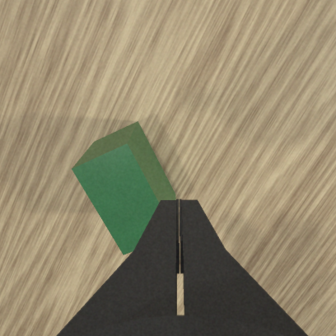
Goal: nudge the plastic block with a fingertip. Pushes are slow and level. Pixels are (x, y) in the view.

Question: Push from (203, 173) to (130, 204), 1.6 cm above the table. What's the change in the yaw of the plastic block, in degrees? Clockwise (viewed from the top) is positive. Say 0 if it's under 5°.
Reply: 59
